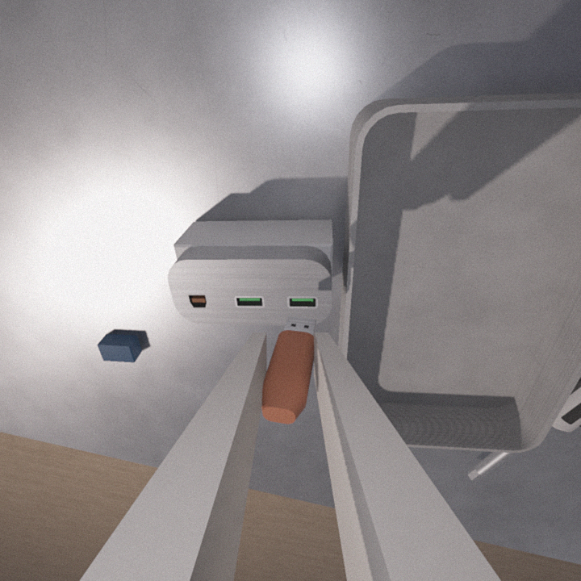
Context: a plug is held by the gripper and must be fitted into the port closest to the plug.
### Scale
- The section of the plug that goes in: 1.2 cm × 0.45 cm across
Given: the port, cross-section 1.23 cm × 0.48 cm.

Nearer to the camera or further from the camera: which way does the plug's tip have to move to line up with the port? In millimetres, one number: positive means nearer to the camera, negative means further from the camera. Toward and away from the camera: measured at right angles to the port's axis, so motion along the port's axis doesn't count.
-1.2
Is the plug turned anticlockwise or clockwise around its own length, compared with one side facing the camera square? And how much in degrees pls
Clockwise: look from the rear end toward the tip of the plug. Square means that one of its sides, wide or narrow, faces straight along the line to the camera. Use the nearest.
9.7 degrees anticlockwise
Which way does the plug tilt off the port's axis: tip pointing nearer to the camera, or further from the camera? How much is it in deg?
1.1 degrees nearer
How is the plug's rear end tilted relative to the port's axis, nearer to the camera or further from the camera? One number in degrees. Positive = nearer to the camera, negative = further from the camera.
-1.1
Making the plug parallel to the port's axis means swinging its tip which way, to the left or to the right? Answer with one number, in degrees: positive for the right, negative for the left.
-5.5
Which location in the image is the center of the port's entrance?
(302, 302)
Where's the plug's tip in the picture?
(301, 321)
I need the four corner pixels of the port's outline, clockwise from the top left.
(289, 298), (315, 298), (315, 306), (289, 306)
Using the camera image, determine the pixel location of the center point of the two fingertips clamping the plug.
(290, 352)
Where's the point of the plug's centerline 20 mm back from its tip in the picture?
(293, 354)
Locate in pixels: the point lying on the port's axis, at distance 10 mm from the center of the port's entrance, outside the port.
(301, 315)
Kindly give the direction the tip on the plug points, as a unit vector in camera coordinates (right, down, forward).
[0.18, -0.53, 0.83]
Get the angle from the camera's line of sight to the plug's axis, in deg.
39.3
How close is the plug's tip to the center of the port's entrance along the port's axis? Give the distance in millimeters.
15.9 mm
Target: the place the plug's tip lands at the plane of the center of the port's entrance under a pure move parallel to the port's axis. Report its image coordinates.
(303, 300)
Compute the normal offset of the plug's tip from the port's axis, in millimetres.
1.4
